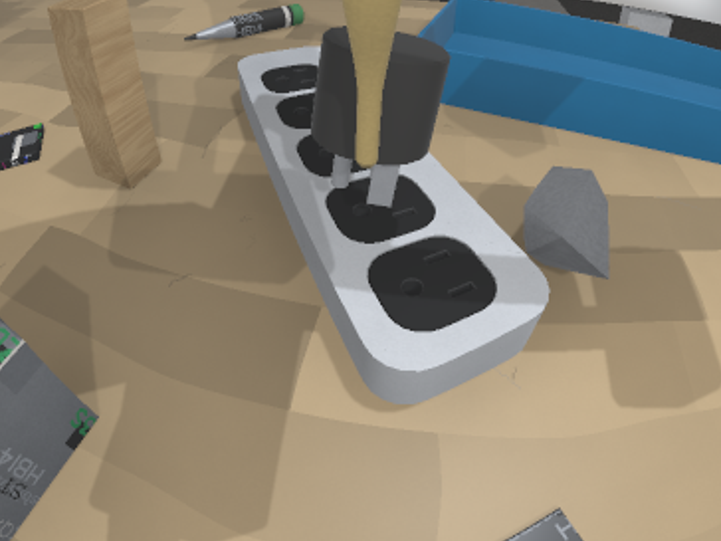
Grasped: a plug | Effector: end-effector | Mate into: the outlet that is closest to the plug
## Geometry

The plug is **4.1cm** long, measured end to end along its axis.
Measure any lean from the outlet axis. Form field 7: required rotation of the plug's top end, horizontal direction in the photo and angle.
Left, 8°
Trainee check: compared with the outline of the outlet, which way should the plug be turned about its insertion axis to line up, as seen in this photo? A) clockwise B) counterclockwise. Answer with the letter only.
B
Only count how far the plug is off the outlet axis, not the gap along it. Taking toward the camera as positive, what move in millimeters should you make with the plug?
-8.3 mm
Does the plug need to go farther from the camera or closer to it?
Farther from the camera, by 8.3 mm.
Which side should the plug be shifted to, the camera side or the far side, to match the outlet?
The far side, 8.3 mm.
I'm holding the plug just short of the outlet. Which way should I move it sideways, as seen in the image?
Right.
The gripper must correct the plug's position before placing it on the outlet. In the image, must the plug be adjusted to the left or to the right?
To the right
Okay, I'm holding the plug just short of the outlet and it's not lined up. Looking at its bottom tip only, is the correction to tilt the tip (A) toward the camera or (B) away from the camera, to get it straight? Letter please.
B
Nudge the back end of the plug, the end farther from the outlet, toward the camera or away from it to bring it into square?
Toward the camera
